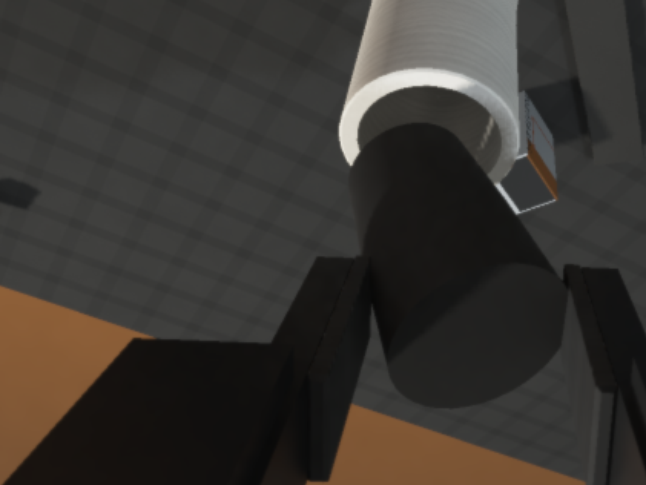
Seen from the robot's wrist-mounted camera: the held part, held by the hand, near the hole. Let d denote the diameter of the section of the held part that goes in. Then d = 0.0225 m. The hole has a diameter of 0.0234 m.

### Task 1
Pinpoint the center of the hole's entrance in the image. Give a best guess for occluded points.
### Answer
(429, 143)

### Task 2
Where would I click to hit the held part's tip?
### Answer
(409, 175)

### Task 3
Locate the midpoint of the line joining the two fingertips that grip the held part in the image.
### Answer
(466, 299)

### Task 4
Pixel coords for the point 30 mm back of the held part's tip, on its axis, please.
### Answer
(469, 308)

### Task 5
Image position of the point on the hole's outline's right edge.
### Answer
(500, 151)

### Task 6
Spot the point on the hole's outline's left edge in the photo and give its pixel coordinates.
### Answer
(357, 134)

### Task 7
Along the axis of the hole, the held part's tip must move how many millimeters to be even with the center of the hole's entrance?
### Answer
3.8 mm

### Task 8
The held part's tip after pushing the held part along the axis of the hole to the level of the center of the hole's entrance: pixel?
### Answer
(411, 159)

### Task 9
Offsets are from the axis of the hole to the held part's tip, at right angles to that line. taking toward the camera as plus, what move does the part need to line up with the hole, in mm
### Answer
+4.0 mm

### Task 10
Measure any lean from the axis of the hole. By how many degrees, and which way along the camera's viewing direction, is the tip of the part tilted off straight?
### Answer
10.5° away from the camera
